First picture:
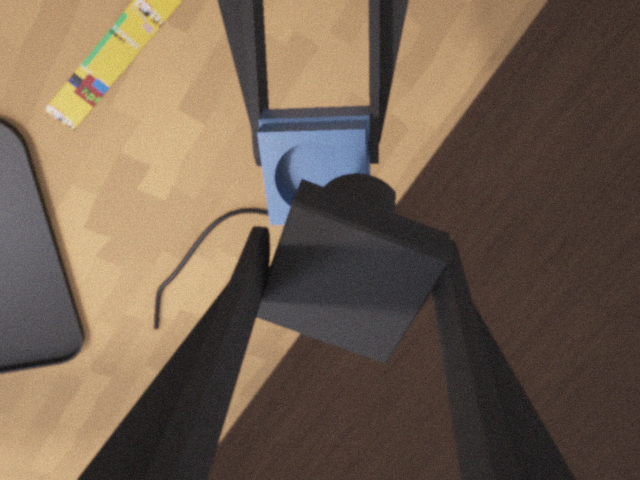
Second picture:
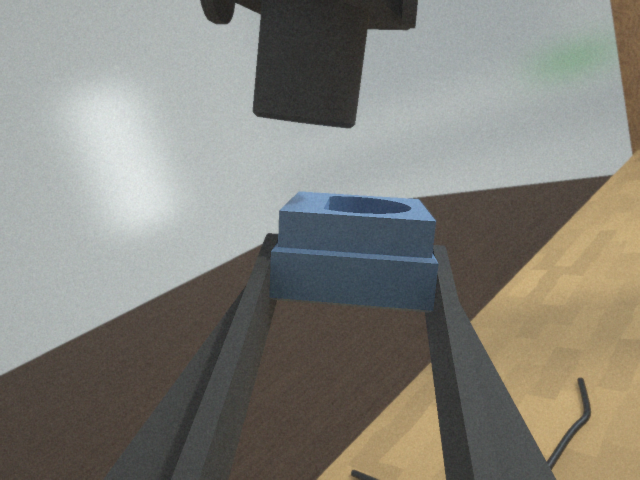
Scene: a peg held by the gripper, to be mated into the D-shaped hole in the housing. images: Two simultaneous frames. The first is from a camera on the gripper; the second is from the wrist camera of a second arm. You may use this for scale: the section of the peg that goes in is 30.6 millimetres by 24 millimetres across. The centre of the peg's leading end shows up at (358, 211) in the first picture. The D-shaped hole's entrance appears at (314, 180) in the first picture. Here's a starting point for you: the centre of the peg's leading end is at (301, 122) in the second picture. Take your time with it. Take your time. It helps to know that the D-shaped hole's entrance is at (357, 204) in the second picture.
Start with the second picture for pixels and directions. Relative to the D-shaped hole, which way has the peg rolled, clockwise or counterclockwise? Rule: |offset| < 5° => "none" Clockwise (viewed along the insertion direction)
Clockwise
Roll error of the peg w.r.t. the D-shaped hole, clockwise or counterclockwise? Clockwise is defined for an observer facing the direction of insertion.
Clockwise
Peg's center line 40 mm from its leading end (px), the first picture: (345, 283)
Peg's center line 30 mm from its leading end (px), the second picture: (313, 11)
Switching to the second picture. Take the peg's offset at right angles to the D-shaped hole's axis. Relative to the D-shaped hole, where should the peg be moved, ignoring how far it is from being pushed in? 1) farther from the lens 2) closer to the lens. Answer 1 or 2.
2
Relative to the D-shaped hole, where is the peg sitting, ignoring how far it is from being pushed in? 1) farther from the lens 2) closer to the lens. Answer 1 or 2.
1
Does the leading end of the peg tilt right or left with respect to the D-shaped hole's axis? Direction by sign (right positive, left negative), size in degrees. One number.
-4
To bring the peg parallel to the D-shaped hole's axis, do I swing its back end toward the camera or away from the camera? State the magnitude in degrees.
Toward, 1°
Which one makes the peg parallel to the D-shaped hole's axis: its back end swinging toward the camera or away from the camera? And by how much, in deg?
Toward, 1°
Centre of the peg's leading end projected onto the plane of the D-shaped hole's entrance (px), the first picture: (360, 183)
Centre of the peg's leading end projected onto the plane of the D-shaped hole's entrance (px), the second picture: (298, 199)
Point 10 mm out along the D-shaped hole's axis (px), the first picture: (311, 192)
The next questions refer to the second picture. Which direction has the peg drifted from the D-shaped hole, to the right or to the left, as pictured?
It has drifted to the left.
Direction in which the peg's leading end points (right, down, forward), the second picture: [-0.12, 0.97, 0.21]
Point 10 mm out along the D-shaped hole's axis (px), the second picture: (360, 169)
